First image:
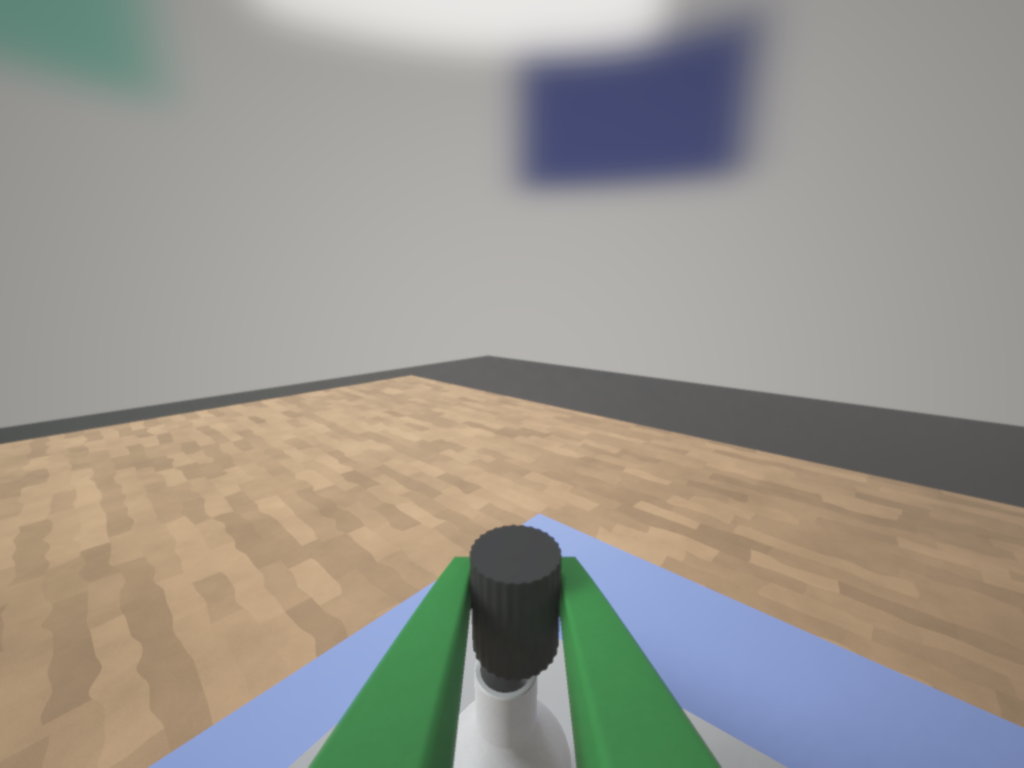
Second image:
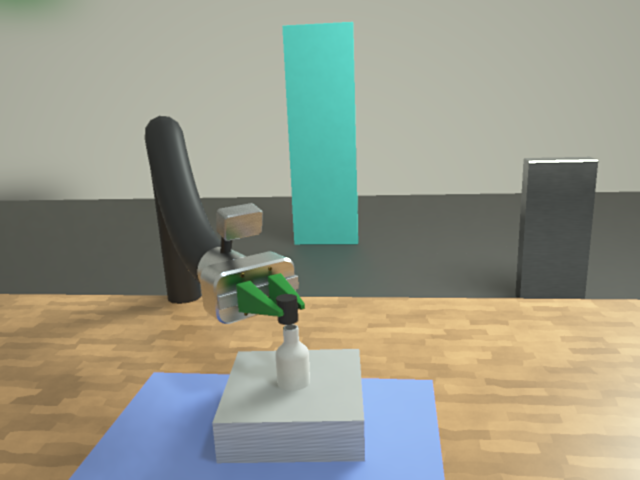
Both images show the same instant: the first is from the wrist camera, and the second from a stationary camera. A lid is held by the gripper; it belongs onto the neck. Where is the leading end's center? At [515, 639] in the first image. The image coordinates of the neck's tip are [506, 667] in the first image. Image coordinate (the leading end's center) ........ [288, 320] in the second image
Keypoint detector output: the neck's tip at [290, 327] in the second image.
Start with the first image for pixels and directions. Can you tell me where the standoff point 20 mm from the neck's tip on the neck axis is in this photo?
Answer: [505, 599]
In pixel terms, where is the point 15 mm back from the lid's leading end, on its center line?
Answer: [515, 588]
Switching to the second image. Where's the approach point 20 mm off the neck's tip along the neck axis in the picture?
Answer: [289, 309]
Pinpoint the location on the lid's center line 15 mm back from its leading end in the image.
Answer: [287, 307]
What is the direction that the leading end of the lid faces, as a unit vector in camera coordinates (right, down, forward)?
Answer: [0.05, 0.96, 0.26]
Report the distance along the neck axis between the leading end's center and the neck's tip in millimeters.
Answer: 8.1 mm
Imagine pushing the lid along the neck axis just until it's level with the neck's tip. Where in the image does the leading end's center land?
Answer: [288, 328]
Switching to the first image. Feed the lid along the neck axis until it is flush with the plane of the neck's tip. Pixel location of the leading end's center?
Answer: [515, 666]
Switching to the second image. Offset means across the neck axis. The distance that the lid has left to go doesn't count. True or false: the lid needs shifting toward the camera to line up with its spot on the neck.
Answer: False
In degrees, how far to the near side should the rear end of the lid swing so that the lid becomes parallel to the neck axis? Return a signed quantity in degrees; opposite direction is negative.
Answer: 1.1
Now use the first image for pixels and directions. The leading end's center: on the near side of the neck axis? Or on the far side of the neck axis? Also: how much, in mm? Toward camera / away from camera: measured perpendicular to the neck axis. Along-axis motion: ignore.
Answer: Far side, 0.4 mm
